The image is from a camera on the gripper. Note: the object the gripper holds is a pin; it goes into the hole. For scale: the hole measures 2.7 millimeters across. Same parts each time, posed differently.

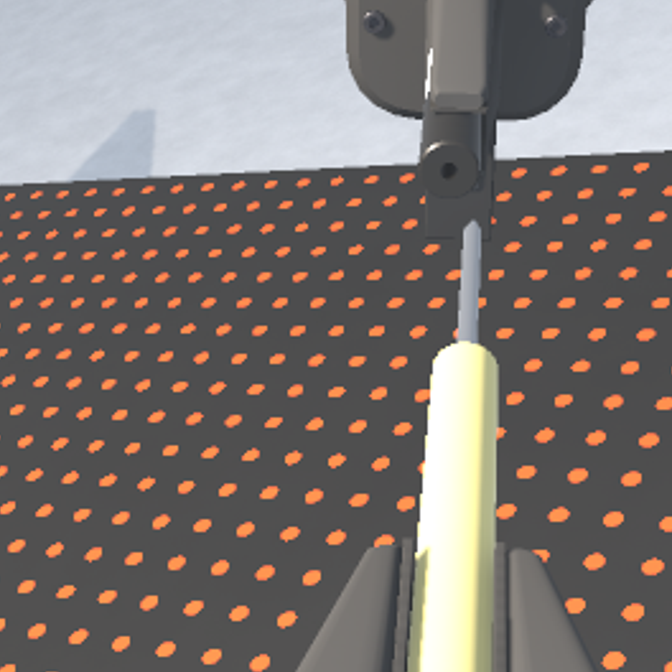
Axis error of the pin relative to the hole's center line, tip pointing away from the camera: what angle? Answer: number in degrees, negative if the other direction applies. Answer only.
-0.1
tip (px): [473, 220]
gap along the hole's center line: 28.9 mm

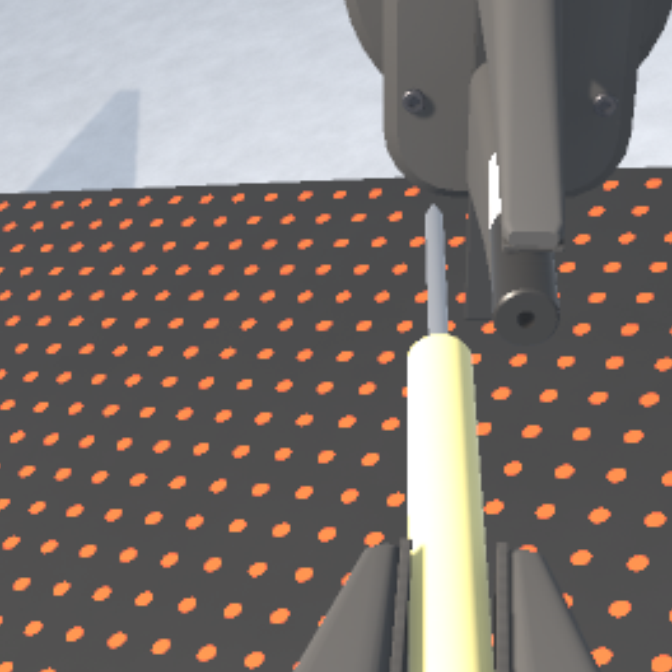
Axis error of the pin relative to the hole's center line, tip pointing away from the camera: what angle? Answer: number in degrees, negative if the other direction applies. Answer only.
-0.6
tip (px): [433, 205]
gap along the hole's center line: 3.5 mm

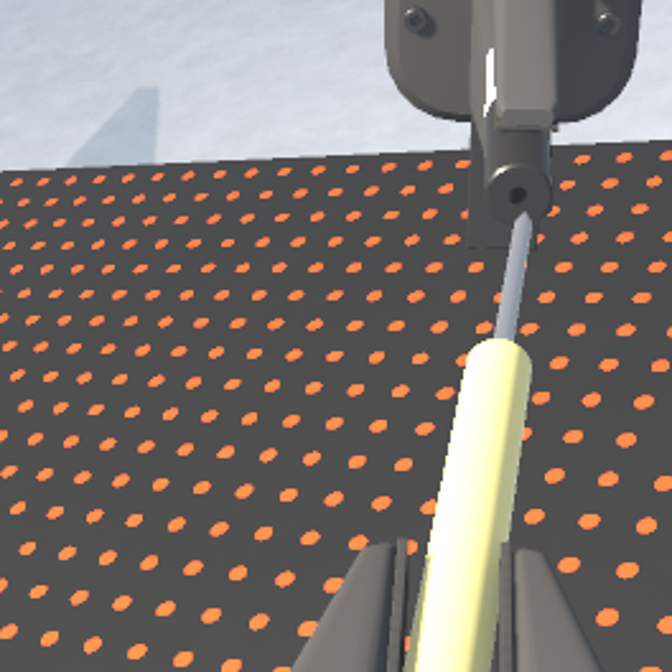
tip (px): [525, 213]
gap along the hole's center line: 9.6 mm

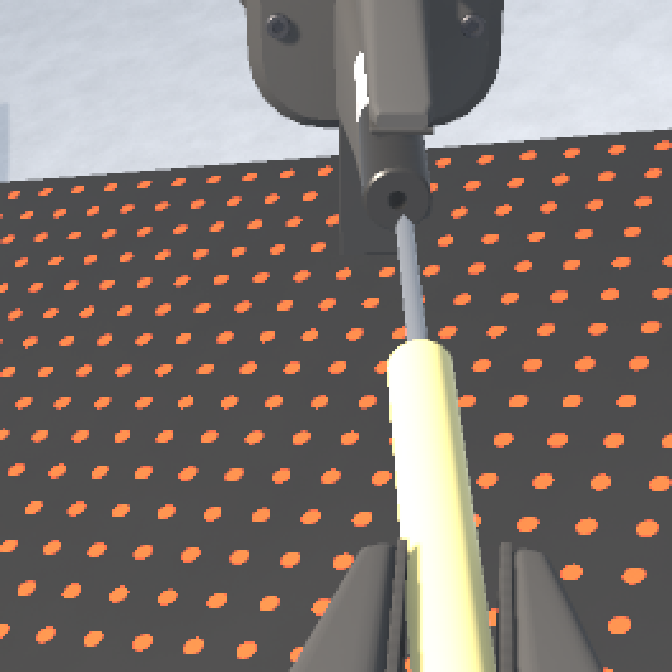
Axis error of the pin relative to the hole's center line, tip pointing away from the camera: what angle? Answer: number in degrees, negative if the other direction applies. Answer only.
0.0
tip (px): [403, 215]
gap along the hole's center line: 6.7 mm

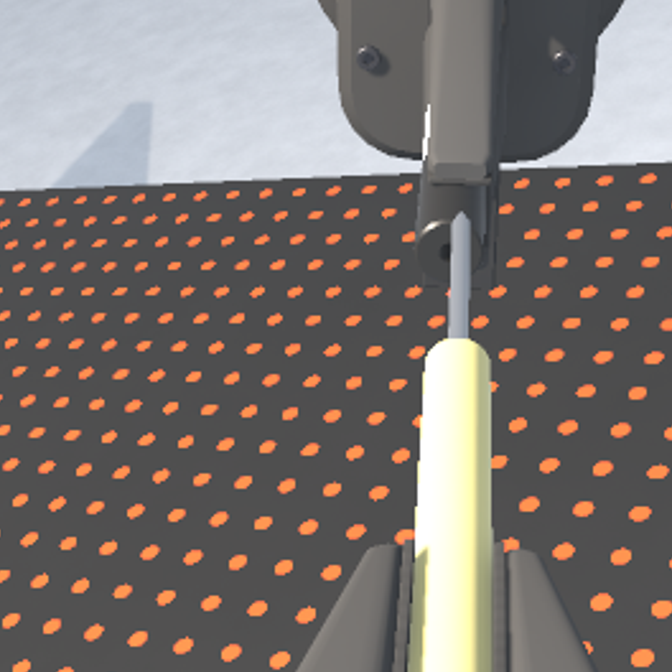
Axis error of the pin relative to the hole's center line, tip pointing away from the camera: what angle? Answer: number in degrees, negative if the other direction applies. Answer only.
-0.5
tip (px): [461, 212]
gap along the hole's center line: 0.2 mm

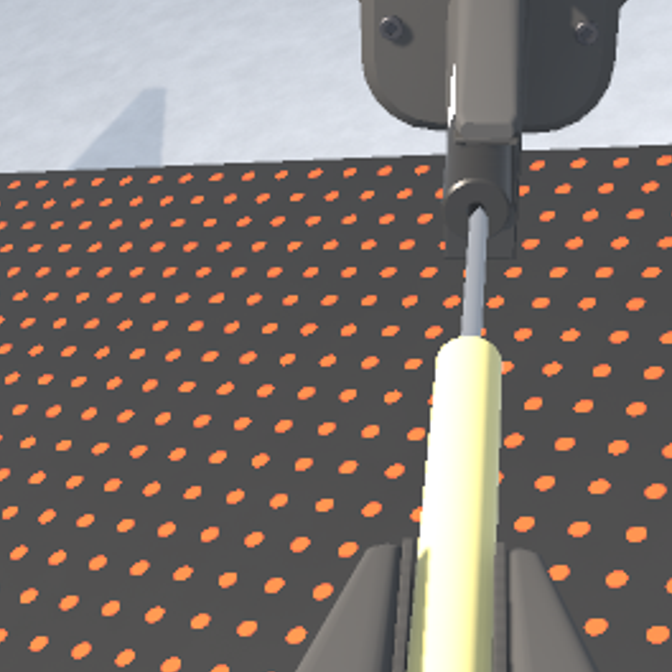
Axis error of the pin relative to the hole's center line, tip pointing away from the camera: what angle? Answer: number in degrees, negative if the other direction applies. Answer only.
-0.6
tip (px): [479, 208]
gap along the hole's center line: 5.6 mm

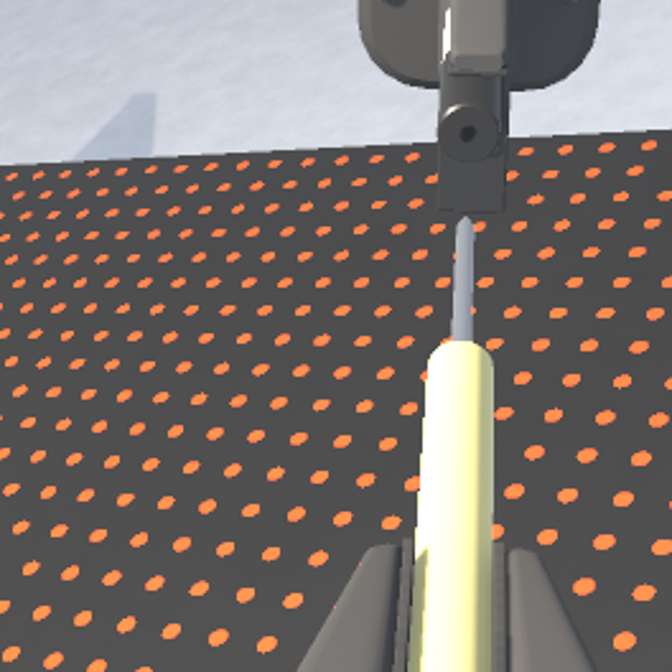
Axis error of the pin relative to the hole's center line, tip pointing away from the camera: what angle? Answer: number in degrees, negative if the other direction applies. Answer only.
0.0
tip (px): [465, 216]
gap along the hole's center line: 26.9 mm

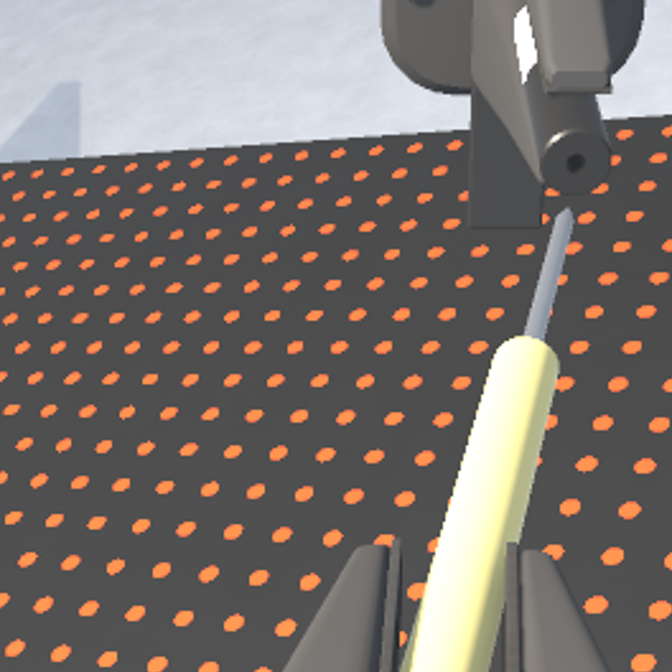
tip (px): [568, 208]
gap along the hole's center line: 0.2 mm
